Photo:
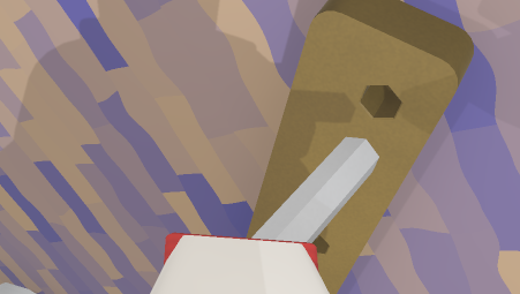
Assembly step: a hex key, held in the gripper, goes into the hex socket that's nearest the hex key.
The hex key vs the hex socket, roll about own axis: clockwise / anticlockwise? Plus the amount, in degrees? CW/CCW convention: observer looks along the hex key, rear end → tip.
Anticlockwise, 2°
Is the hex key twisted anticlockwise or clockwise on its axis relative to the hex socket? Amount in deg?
Anticlockwise, 2°
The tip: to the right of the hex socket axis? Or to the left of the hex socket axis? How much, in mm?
Right, 1.6 mm
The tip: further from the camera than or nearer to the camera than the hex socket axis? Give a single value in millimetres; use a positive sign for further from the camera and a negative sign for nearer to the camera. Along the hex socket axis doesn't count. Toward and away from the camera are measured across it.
0.1
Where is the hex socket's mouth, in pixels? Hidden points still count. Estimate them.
[380, 102]
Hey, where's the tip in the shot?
[360, 153]
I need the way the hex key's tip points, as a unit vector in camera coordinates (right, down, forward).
[0.59, -0.62, 0.51]
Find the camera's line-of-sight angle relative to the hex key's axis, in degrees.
45°
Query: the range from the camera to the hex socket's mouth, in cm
12.8 cm
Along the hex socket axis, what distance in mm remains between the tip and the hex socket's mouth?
14.2 mm
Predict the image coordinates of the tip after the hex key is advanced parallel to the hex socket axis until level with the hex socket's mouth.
[387, 107]
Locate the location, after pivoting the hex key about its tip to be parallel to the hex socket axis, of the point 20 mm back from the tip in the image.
[316, 229]
